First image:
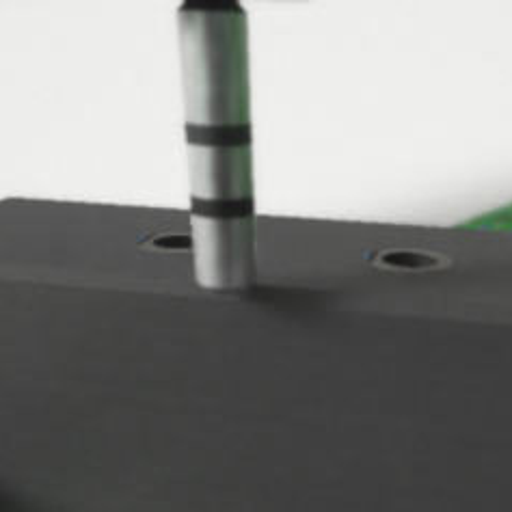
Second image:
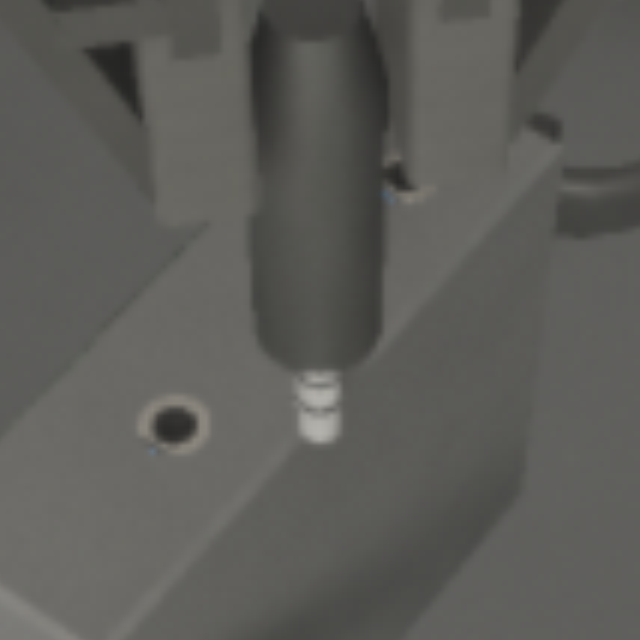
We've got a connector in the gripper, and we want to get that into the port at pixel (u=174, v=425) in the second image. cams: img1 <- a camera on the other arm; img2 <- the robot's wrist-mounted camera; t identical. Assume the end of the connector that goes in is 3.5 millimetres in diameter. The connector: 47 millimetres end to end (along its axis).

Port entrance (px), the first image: (180, 242)
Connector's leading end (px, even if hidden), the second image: (320, 427)
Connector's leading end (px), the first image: (227, 288)
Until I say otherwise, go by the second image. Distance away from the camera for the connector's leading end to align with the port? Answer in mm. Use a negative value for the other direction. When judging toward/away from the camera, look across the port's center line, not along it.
+1.2
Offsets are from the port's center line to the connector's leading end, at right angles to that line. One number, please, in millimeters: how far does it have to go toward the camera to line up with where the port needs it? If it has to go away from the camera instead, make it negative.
-1.2 mm
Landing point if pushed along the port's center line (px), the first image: (227, 290)
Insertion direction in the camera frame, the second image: [-0.01, 0.52, 0.85]
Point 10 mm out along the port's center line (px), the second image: (166, 351)
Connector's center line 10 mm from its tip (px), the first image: (216, 92)
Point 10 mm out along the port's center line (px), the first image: (166, 78)
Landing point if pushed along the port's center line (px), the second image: (320, 428)
